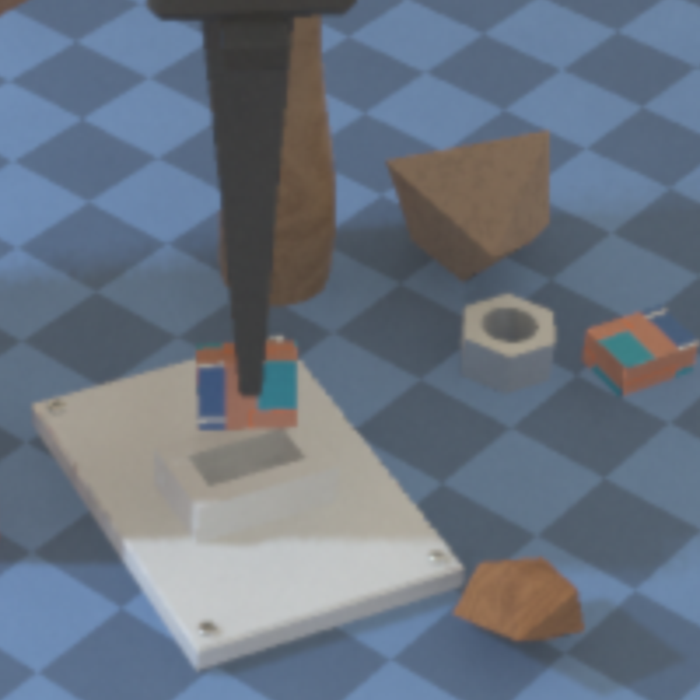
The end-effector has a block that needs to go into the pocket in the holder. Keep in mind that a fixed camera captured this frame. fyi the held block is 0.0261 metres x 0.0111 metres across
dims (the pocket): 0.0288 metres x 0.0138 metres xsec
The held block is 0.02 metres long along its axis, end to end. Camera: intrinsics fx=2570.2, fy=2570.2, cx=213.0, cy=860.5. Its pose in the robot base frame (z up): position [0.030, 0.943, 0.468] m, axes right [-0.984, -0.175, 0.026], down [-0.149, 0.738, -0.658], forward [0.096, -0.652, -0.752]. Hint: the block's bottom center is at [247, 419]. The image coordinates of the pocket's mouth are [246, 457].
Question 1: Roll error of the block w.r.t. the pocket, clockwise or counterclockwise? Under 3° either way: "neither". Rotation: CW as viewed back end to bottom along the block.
clockwise

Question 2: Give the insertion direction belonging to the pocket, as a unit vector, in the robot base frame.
[0.00, 0.00, -1.00]

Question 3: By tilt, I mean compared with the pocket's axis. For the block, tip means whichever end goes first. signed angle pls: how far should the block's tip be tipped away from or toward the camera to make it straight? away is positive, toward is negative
+7°

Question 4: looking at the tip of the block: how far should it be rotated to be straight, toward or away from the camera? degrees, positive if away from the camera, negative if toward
+7°

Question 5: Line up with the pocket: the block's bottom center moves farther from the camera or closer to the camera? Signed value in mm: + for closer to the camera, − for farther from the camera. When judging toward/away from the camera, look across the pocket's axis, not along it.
0.5

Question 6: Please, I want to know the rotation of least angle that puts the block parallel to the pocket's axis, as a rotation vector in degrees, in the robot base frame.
[-7, -4, 0]
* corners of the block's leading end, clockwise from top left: [199, 411], [293, 407], [295, 427], [200, 431]
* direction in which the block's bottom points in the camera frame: [0.02, 0.75, 0.66]
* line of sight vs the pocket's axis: 50°
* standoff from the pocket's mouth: 12.4 mm
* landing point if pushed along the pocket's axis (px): [245, 455]
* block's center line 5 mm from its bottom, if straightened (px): [247, 404]
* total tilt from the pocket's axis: 8°
